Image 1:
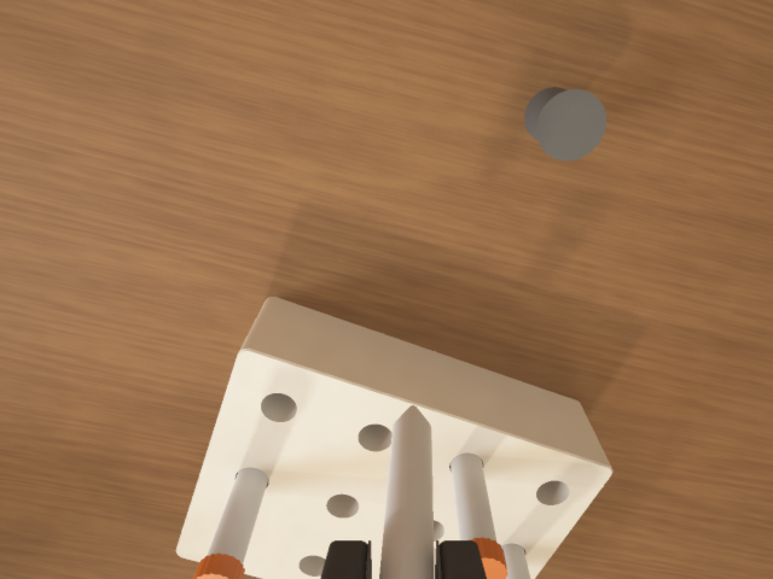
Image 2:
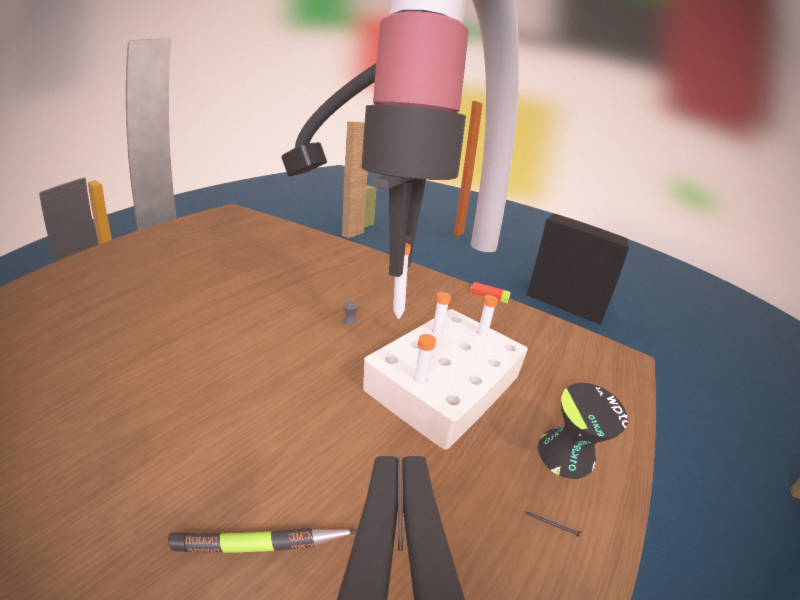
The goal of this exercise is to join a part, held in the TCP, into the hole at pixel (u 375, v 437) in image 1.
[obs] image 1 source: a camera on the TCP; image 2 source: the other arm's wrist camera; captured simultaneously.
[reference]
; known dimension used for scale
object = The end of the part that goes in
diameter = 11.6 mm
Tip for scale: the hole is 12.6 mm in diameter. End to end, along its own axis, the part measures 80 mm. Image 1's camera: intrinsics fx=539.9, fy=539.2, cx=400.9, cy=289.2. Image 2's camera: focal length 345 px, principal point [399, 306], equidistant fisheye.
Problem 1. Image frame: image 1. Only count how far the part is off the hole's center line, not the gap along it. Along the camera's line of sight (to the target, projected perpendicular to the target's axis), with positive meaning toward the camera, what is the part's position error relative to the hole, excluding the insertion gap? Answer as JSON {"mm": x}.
{"mm": 25.9}

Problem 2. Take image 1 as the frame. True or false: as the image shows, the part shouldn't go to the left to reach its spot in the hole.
False

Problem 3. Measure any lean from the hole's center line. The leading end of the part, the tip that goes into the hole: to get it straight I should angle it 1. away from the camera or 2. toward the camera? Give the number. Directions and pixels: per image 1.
2

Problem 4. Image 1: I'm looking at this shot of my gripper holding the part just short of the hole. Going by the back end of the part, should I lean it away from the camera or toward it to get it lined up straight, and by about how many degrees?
Away from the camera, 2°

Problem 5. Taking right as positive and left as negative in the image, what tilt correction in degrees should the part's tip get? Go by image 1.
-2°
